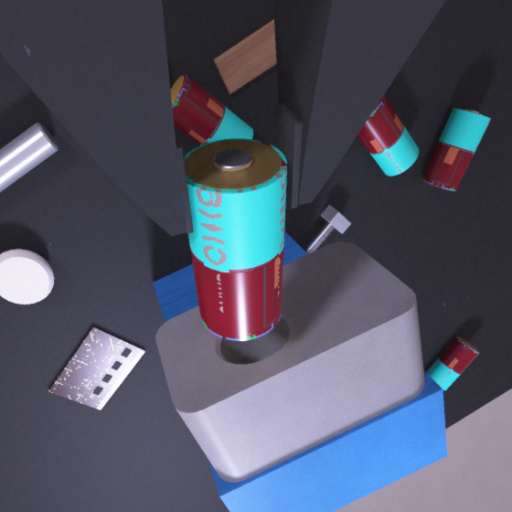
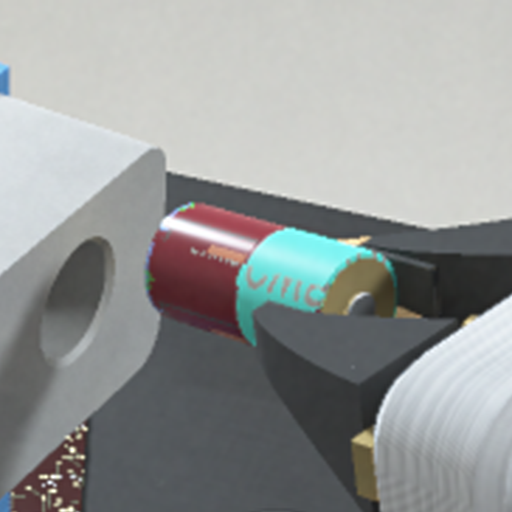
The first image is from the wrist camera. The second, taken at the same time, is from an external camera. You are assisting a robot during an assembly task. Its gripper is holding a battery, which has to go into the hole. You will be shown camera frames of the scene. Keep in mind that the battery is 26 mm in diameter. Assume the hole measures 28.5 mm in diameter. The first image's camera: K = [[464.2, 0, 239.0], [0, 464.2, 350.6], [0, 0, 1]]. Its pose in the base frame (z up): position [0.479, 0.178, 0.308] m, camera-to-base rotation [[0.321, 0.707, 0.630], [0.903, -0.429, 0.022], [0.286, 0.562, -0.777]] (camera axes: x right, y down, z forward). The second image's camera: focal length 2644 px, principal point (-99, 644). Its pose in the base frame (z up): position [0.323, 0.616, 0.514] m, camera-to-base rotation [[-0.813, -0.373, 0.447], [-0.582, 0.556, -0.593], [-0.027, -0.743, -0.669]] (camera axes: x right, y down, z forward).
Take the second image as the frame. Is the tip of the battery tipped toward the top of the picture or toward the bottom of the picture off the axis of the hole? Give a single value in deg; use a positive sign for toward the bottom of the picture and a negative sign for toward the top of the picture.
1.8
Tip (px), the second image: (185, 261)
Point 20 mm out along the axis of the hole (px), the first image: (236, 294)
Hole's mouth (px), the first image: (252, 335)
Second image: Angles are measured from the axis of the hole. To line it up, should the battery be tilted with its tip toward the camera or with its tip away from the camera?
Tilt it 18.2° with its tip toward the camera.
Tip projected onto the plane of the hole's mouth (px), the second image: (85, 225)
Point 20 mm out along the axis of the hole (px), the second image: (153, 330)
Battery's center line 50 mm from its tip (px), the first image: (232, 162)
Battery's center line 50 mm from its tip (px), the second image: (357, 313)
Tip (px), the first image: (240, 311)
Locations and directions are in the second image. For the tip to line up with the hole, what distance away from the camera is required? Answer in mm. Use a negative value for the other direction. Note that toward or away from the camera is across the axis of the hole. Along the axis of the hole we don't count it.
10.4
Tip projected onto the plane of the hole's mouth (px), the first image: (264, 367)
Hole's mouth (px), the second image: (78, 302)
